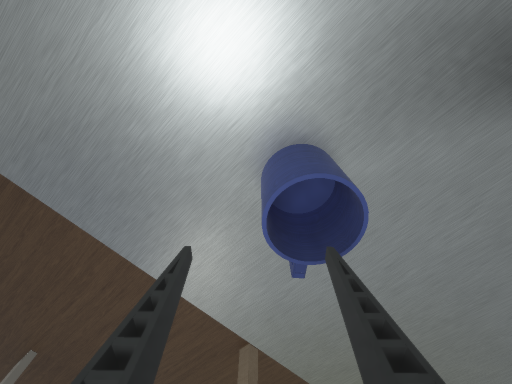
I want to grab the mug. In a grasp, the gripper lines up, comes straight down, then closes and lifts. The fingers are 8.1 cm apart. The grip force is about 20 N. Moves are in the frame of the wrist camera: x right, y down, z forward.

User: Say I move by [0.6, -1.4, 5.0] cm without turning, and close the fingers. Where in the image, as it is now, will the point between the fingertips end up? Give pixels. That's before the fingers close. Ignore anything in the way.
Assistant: [265, 220]

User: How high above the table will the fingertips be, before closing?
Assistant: 7.6 cm

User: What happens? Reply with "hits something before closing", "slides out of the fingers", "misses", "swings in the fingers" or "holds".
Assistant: holds
